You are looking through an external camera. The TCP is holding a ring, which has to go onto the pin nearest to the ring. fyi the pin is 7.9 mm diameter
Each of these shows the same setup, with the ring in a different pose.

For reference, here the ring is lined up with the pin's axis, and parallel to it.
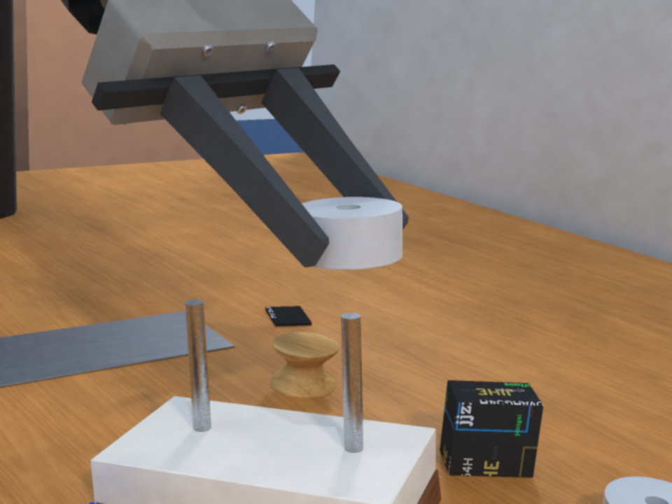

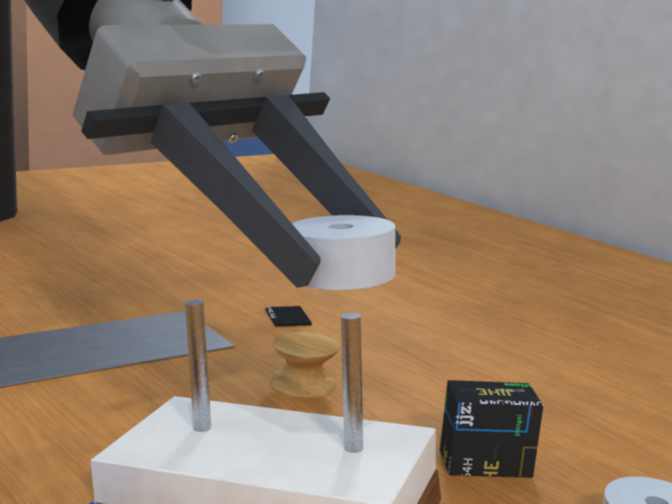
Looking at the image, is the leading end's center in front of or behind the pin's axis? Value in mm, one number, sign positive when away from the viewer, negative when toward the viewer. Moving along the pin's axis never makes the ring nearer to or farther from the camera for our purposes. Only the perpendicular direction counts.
-3.1
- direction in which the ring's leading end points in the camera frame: [0.03, 0.97, 0.24]

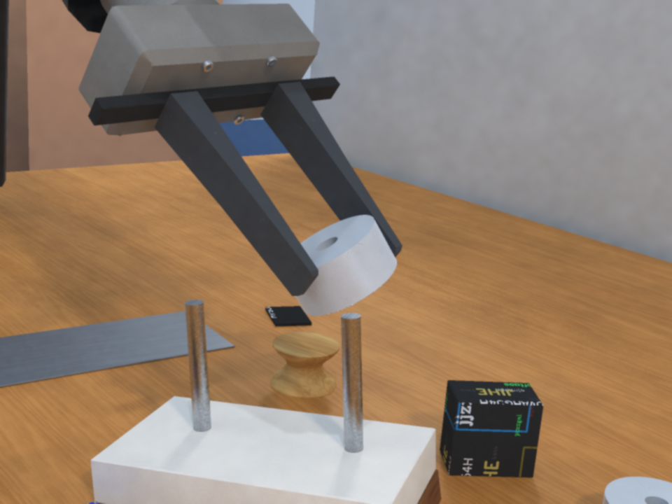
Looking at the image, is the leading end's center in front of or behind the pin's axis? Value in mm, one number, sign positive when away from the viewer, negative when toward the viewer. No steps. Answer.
0.0
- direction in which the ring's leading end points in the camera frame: [0.47, 0.83, 0.31]

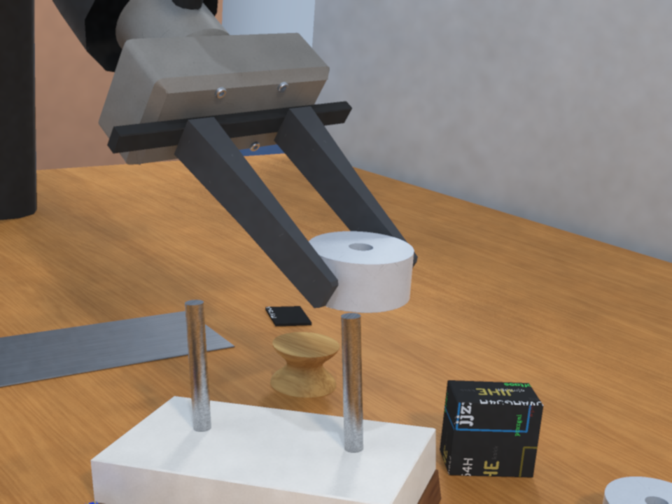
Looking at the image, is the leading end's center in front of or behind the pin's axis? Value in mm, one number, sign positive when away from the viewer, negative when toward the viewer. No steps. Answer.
2.7
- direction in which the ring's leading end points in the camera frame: [-0.06, 0.95, 0.31]

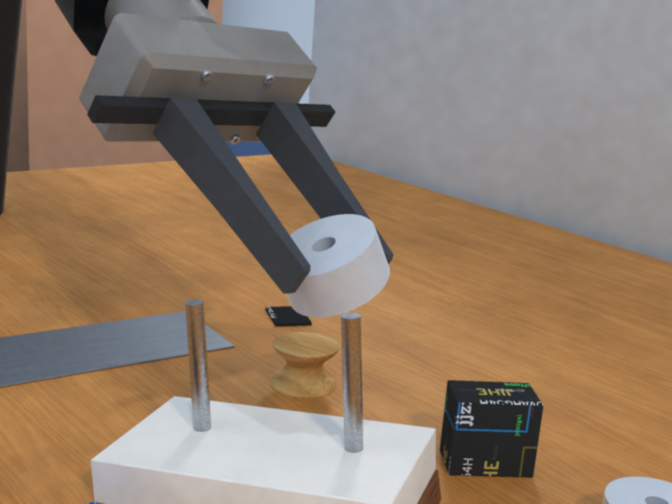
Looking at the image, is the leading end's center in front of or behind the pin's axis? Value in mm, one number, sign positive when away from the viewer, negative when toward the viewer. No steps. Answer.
0.0
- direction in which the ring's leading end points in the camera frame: [0.31, 0.81, 0.49]

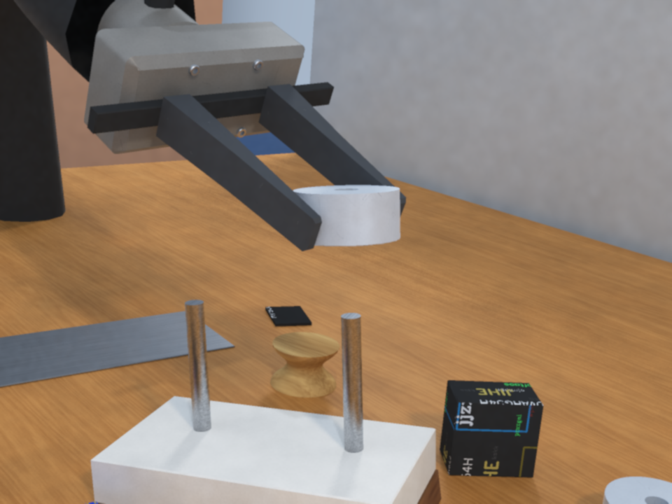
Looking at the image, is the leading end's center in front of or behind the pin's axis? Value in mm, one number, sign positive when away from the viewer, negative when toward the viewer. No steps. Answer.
3.5
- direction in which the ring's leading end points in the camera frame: [0.02, 0.99, 0.15]

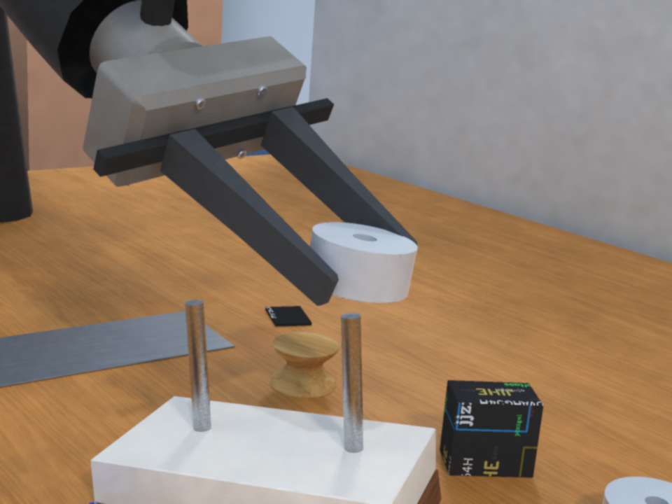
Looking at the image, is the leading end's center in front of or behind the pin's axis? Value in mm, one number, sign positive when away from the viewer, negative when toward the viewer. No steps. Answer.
0.9
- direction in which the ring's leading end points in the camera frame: [-0.17, 0.95, 0.26]

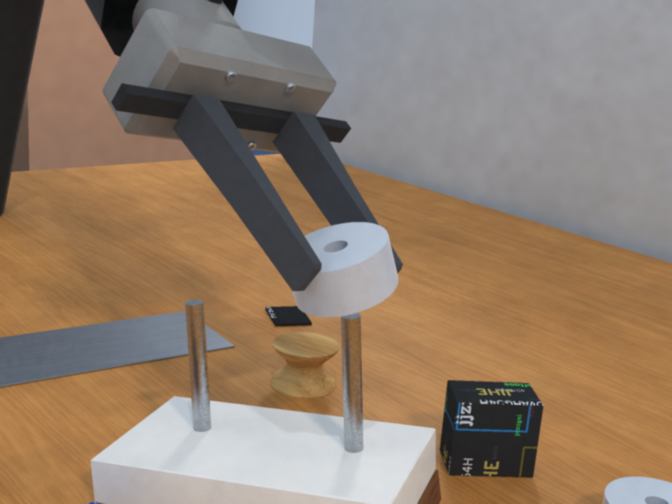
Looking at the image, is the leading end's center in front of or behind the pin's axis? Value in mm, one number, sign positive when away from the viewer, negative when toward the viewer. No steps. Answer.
0.4
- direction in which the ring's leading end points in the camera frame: [0.23, 0.88, 0.42]
